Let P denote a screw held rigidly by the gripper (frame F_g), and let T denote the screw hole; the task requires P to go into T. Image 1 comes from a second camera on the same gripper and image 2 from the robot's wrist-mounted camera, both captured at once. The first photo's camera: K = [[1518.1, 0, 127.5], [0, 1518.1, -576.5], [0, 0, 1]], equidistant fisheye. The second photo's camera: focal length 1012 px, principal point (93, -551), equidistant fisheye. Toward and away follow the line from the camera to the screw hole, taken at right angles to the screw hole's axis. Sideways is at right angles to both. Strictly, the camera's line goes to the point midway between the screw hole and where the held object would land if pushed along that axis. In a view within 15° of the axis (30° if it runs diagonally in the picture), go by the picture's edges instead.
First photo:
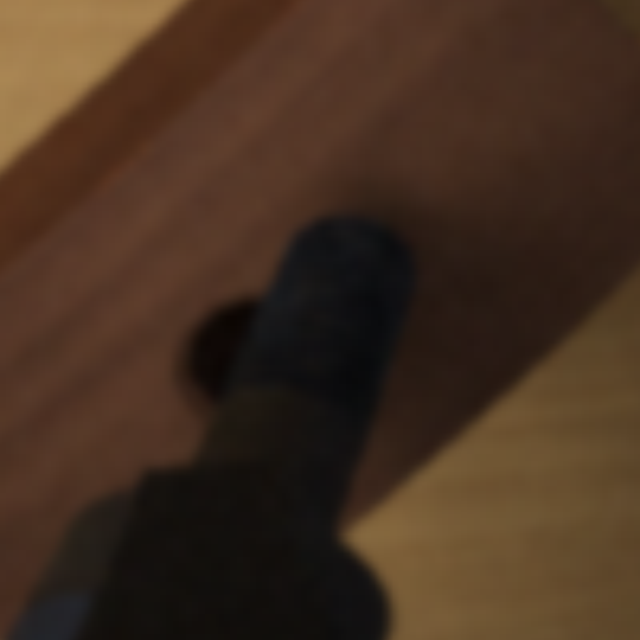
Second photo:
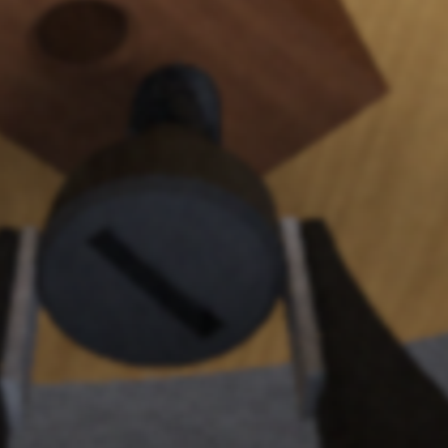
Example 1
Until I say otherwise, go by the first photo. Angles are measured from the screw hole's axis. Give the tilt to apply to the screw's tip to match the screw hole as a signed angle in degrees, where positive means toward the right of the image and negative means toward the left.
-27°
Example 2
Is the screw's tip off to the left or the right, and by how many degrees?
The right, 27°
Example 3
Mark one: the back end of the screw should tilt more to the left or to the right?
right
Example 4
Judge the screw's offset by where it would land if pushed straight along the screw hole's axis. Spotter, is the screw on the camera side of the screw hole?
Yes
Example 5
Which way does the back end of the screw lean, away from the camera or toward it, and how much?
Away from the camera, 6 degrees.
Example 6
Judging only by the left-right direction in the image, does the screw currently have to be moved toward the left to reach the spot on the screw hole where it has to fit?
Yes
